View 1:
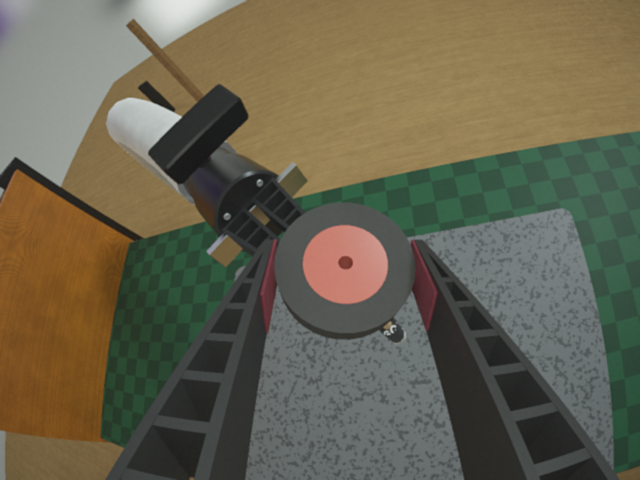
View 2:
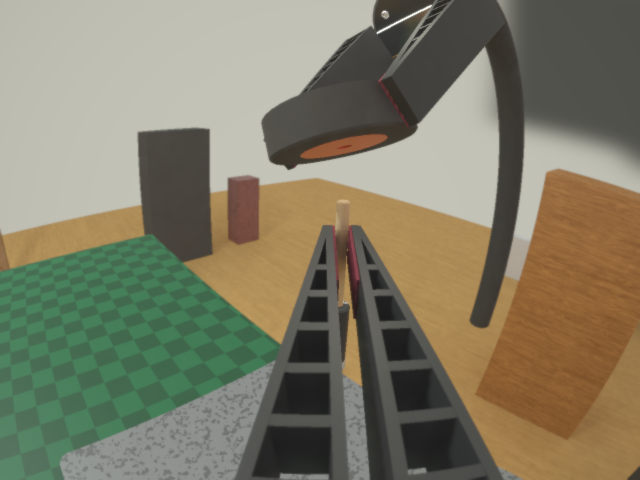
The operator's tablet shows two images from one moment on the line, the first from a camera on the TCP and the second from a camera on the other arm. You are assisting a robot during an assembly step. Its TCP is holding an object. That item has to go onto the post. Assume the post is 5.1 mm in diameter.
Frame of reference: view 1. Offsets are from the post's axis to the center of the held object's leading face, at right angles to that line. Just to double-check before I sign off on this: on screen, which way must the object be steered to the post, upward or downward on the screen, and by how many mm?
Downward, 6.3 mm
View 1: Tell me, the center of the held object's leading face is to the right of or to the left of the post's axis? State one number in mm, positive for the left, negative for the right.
4.3
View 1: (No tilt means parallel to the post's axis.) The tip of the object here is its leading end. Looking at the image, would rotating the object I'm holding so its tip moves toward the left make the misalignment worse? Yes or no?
Yes
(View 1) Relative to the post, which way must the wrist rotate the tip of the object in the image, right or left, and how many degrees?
Right, 21 degrees
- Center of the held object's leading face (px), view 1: [343, 276]
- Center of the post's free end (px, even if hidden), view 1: [367, 303]
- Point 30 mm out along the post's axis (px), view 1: [347, 281]
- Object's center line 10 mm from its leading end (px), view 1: [345, 266]
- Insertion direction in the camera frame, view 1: [0.37, 0.43, 0.82]
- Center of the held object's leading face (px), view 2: [344, 147]
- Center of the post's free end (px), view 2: [343, 201]
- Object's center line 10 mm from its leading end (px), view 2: [337, 119]
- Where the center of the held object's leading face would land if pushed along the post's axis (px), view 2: [341, 206]
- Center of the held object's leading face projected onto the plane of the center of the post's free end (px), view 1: [358, 291]
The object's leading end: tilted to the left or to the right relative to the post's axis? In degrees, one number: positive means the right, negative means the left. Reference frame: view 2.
16
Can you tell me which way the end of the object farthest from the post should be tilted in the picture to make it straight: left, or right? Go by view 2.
Right
